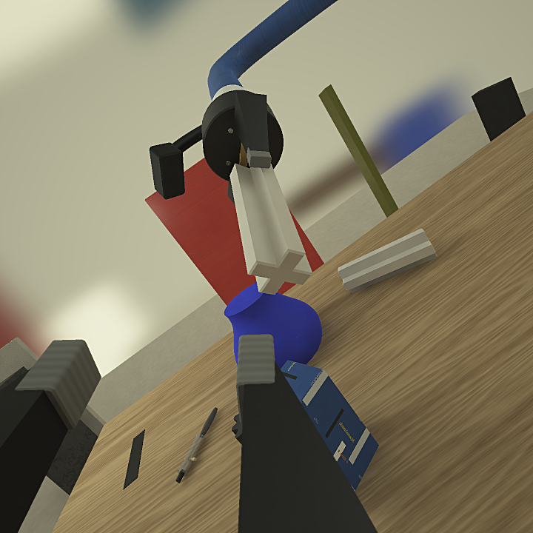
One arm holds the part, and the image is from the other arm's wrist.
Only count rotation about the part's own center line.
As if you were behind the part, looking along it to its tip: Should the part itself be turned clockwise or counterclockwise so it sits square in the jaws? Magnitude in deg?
Clockwise, 17°
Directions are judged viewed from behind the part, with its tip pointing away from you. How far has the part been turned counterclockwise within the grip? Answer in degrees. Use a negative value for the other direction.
17
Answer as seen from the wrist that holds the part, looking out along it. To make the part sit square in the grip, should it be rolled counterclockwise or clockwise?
Clockwise
